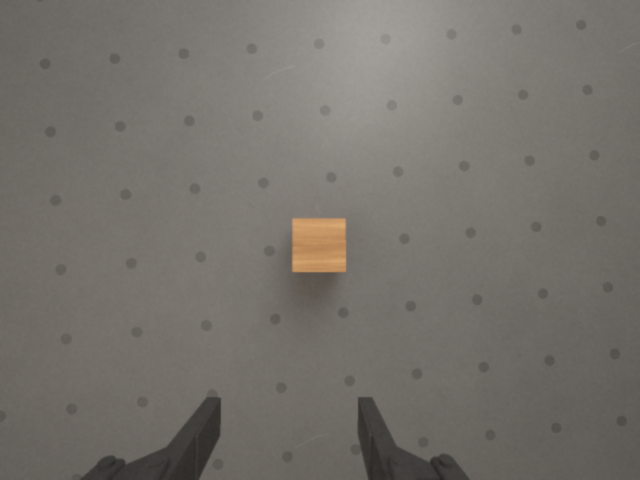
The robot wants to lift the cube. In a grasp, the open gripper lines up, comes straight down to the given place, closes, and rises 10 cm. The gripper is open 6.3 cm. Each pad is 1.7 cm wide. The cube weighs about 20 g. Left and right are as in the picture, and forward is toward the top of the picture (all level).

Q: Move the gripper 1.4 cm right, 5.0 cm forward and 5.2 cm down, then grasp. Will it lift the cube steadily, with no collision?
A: No.
